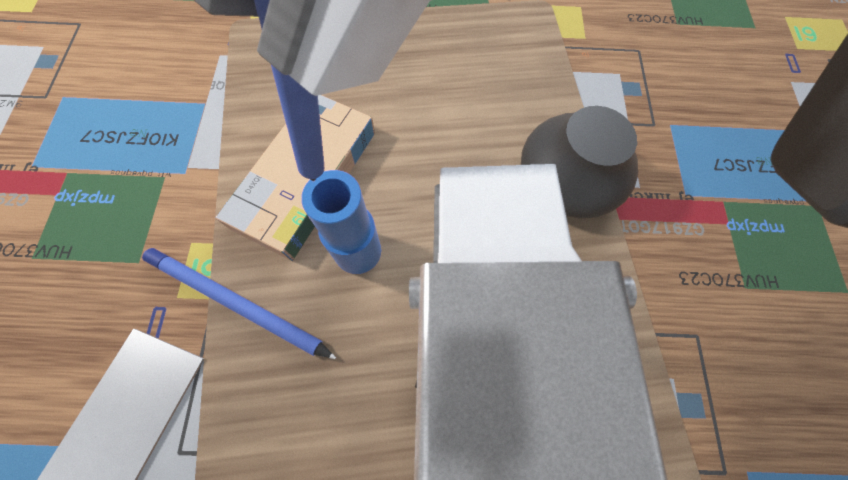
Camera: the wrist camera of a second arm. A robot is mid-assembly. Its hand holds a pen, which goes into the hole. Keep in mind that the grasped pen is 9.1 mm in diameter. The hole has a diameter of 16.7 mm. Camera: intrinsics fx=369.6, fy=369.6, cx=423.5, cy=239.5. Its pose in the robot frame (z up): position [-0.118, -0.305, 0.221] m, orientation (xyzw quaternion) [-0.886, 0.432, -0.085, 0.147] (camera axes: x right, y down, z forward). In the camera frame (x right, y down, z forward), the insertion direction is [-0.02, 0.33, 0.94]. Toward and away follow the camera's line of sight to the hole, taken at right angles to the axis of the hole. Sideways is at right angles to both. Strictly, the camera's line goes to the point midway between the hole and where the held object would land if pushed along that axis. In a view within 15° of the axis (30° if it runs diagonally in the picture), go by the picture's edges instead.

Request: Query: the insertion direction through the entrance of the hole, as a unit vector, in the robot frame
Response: [0.00, 0.00, -1.00]

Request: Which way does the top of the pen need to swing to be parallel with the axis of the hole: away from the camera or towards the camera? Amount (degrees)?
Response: Away, 9 degrees

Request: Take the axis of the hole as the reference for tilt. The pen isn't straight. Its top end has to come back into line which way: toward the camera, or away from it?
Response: away

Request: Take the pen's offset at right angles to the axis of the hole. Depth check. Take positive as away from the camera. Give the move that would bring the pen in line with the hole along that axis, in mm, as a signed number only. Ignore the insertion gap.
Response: +1.7

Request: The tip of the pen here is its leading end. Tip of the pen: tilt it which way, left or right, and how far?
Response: 7° to the right

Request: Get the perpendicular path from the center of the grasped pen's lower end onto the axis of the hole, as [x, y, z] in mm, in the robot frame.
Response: [3.9, 0.2, 0.0]
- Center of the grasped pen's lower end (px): (313, 180)
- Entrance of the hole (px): (331, 195)
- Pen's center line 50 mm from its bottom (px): (299, 98)
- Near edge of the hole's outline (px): (339, 211)
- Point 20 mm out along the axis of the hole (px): (319, 171)
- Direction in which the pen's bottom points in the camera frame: [-0.21, 0.25, 0.94]
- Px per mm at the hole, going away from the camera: 2.1
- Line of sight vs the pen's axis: 24 degrees
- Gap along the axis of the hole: 19.0 mm
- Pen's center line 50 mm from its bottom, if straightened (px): (261, 82)
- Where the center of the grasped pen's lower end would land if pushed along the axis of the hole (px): (325, 202)
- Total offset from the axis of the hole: 3.9 mm
